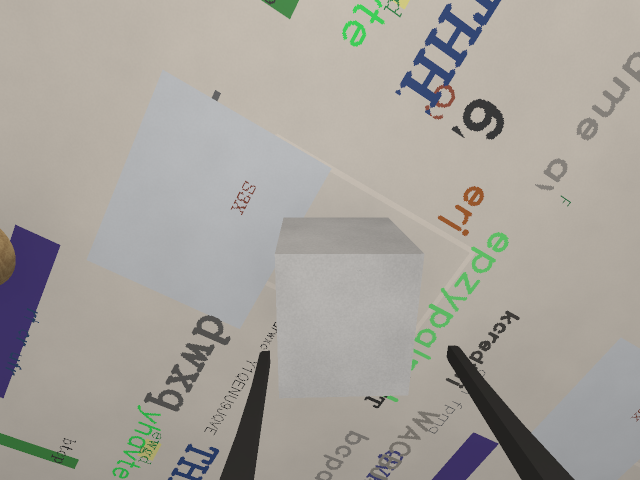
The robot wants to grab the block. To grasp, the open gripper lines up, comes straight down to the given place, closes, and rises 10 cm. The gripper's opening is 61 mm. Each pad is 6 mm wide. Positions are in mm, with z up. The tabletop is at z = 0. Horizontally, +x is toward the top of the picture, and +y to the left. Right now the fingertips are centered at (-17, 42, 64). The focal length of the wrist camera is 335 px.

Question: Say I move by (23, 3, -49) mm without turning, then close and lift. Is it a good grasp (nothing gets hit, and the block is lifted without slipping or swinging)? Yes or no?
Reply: Yes

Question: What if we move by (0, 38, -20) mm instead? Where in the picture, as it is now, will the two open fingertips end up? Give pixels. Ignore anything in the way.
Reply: (177, 327) and (333, 323)

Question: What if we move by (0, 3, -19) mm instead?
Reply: (267, 325) and (420, 321)

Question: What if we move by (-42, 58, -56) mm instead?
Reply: (173, 358) and (288, 355)

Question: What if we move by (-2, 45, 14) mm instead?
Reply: (112, 396) and (319, 389)

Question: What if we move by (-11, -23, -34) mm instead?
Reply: (329, 326) and (463, 323)

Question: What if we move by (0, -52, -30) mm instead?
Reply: (397, 308) and (534, 304)

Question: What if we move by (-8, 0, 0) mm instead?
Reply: (271, 375) and (444, 369)

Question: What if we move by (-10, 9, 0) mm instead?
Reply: (245, 382) and (419, 376)
